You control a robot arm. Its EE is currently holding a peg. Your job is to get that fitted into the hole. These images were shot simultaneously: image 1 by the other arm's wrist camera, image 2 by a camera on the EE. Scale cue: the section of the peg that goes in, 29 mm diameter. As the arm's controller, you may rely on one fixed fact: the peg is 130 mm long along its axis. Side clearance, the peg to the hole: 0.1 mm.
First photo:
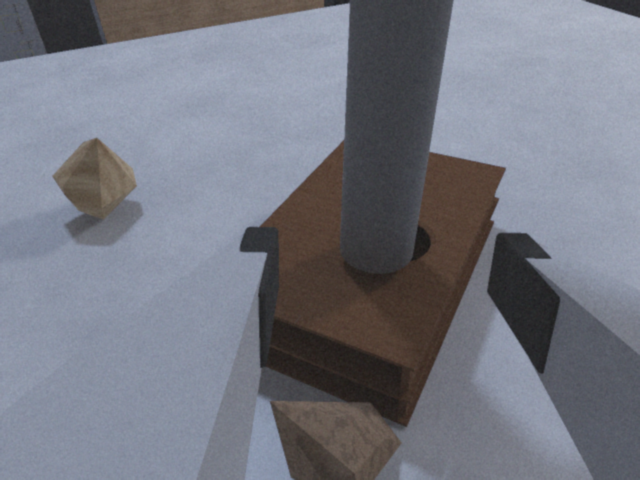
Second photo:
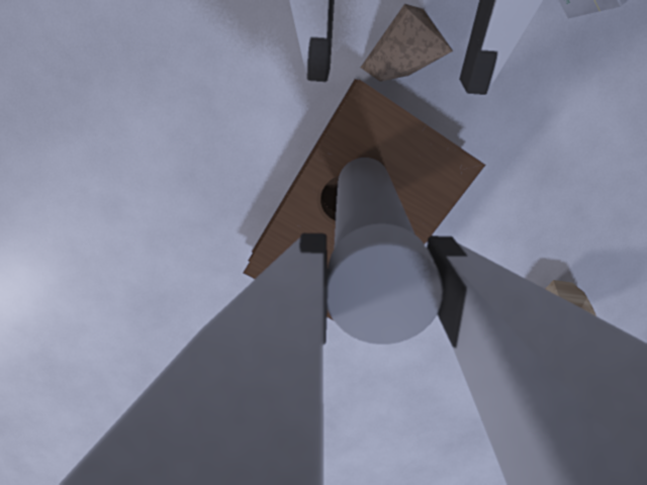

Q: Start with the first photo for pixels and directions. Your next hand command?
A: Tilt the peg's rear end 2.7° left, pivoting on its tip. Move the peg 7.8 mm right and 13.0 mm farther from the camera. Then slide it straight in.
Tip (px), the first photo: (375, 252)
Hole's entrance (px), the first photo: (395, 238)
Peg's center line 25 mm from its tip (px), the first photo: (381, 200)
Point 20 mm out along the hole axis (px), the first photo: (398, 199)
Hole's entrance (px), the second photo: (345, 199)
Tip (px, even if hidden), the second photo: (363, 182)
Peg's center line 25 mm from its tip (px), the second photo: (365, 194)
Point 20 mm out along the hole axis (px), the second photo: (347, 210)
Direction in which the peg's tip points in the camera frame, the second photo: [0.05, -0.38, 0.92]
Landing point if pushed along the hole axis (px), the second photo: (363, 181)
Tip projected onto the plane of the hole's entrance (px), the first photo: (375, 257)
